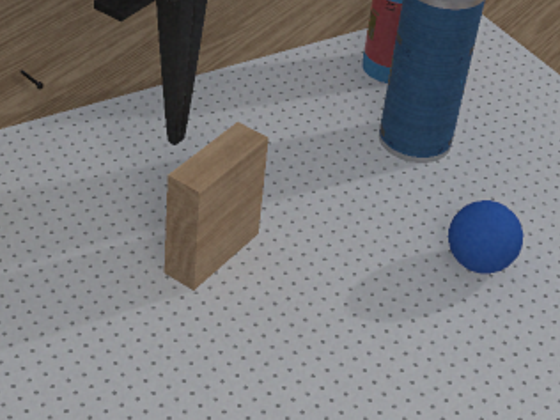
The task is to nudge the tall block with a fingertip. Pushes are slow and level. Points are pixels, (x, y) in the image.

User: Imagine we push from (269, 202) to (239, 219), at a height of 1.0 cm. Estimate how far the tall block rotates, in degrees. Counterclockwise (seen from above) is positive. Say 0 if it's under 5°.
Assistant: 0
